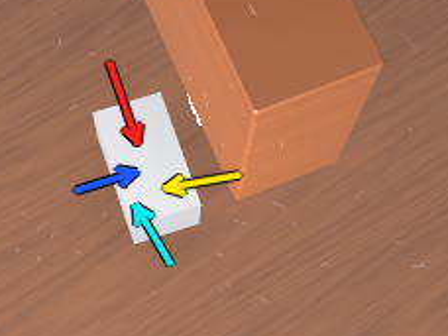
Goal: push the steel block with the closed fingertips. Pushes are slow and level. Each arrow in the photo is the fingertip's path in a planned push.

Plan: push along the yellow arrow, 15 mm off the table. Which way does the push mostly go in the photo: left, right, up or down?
left

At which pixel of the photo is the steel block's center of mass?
(147, 169)

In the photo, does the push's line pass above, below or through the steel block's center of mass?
Below it

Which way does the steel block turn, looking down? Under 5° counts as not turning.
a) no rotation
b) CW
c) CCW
b
